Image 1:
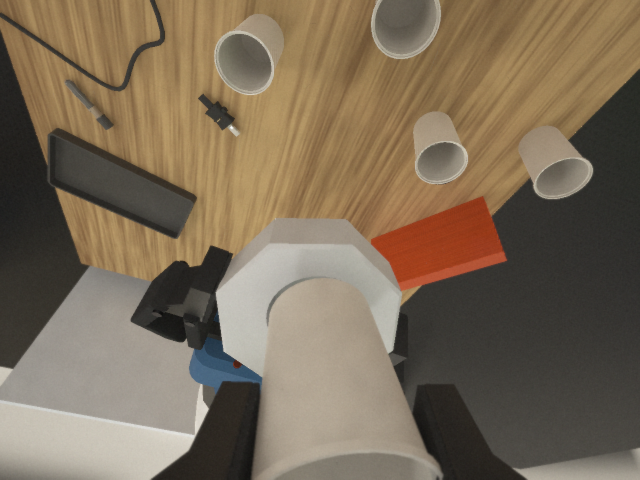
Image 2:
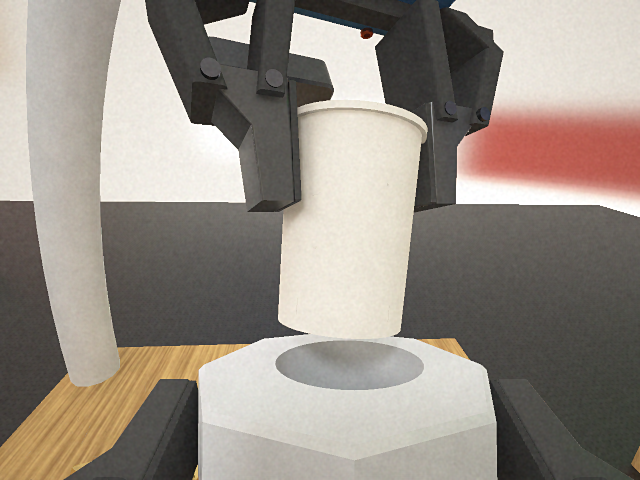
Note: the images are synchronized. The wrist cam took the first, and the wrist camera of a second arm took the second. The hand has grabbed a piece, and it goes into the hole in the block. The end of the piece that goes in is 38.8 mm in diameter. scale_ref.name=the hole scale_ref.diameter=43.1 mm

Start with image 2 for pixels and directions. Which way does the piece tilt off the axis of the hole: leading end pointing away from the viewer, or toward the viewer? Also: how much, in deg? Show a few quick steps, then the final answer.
If it were straight, the piece would be seen about 78° from end-on
It's seen about 78° from end-on
Its rear end leans 78 - 78 = 0°
Answer: 0 deg
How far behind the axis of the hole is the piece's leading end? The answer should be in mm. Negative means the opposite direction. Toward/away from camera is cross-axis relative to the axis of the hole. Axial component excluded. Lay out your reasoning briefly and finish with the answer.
Image 2: leading end at [338, 321], hole at [348, 359]
Image 1: leading end at [320, 319], hole at [318, 320]
Let g be the gap along the axis, d the offset away from image 2's camera, and s the offset to the right in image 2
s ≈ -3.0 mm
In image 2 it looks 11.5 mm out along the axis: 0.95 g + 0.31 d = 11.5
In image 1 it looks 0.0 mm out along the axis: 0.63 g - 0.68 d + 0.36 s = 0.0
Solving: g = 9.7 mm, d = 7.4 mm
Answer: 7.4
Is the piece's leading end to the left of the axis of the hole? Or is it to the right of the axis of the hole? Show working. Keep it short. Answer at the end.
Leading end at [338, 321], hole at [348, 359]
Gap along the axis ≈ 9.7 mm
Pushed straight in, it lands at [338, 352]
Its miss has a component of 9.7 px to the left
Scale that way ≈ 3.25 px/mm
Offset = 9.7 / 3.25 = 3.0 mm
Answer: left
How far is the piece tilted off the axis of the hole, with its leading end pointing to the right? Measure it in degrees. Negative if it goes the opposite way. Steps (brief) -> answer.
Leading end at [338, 321]
50 mm back along its center line: [351, 166]
If it were straight, that would be at [338, 166]
The difference has a component of 12.5 px to the right
At about 3.09 px/mm, that's 12.5 / 3.09 = 4.0 mm
Its rear end leans asin(4.0 / 50) = 5° that way, so its leading end points to the left
Answer: -5
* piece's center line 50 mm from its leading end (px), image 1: [338, 455]
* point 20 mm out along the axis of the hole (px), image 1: [319, 355]
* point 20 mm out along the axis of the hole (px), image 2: [348, 292]
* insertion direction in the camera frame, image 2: [0.00, 1.00, -0.03]
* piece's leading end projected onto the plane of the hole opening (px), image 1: [319, 304]
